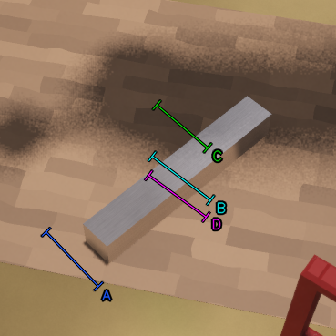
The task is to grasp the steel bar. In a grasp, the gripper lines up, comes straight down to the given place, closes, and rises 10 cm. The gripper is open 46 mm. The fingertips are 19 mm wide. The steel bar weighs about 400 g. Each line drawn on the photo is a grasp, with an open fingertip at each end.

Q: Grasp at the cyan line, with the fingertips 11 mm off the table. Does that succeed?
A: Yes
